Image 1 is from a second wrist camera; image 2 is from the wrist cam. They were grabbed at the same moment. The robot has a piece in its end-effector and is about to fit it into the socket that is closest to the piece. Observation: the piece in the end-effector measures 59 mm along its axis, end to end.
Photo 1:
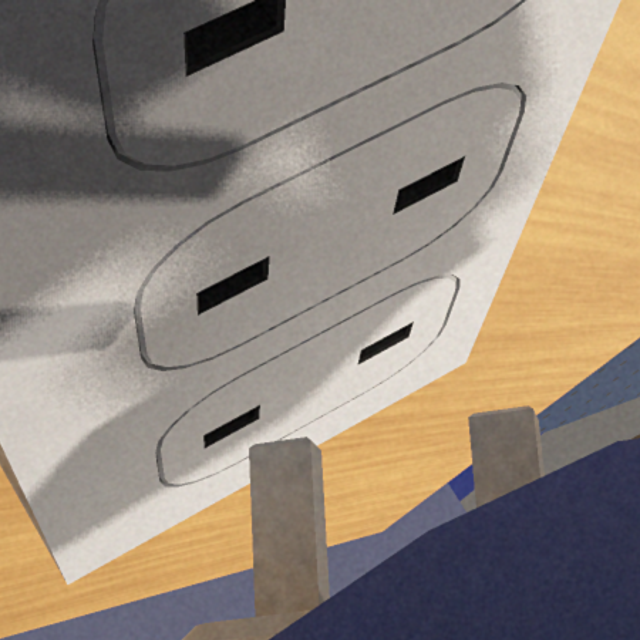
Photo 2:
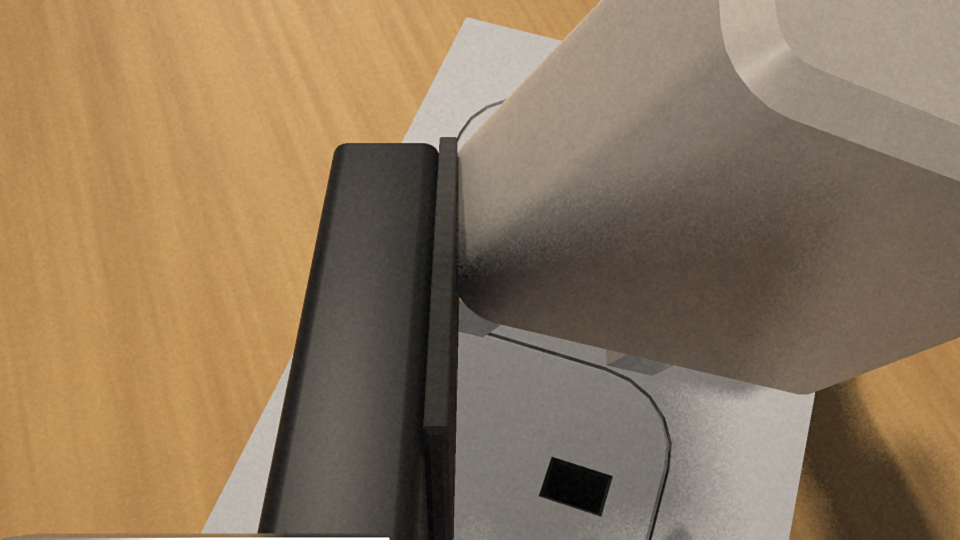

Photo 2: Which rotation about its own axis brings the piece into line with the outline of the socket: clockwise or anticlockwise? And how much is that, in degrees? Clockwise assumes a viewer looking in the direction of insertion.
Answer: clockwise, 19 deg

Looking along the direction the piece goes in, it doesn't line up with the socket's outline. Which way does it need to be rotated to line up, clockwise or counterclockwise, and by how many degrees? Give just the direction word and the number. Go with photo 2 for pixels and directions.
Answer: clockwise 19

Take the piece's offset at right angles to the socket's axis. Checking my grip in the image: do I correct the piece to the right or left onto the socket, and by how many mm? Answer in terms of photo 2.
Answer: Left, 5.0 mm

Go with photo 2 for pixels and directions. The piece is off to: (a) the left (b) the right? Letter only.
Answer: b

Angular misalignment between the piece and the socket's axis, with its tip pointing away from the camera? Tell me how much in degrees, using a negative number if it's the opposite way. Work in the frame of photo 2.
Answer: +7

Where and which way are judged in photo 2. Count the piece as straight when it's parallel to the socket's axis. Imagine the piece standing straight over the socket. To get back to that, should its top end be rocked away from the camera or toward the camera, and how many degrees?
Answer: Away from the camera, 7 degrees.

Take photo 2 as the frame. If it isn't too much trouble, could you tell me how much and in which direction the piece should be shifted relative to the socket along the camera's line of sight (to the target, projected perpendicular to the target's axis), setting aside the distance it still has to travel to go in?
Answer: 7.1 mm toward the camera

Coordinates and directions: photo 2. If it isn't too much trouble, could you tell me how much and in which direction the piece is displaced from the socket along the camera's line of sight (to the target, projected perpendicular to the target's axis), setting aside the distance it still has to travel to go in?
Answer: 7.1 mm away from the camera

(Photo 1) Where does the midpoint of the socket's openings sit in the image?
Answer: (333, 234)

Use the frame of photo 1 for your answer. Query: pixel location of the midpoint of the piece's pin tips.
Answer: (392, 429)

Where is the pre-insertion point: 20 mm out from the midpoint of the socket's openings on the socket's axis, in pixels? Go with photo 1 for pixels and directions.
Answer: (443, 405)

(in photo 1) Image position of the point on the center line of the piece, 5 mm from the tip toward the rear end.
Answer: (396, 478)

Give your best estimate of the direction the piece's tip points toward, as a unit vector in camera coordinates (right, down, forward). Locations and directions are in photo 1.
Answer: [-0.08, -0.94, 0.34]

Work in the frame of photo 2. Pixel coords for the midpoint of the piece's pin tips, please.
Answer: (544, 336)

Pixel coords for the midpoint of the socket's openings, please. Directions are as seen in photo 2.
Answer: (489, 458)

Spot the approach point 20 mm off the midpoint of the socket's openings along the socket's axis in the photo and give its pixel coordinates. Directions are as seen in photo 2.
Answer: (493, 378)

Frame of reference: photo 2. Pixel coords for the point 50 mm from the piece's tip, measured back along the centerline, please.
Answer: (893, 119)

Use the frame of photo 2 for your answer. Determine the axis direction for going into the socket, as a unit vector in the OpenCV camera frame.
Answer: [-0.02, 0.57, 0.82]

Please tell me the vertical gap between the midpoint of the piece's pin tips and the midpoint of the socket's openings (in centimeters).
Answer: 1.79 cm

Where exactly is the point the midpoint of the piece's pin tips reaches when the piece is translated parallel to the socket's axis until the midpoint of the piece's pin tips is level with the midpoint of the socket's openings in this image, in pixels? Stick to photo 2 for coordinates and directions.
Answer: (534, 409)

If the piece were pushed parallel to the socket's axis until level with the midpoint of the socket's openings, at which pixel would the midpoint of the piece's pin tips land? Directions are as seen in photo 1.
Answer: (299, 283)

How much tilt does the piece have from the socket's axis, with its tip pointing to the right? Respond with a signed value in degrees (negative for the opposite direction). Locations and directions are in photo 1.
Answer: +27

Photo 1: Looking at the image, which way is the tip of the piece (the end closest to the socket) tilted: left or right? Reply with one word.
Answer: right
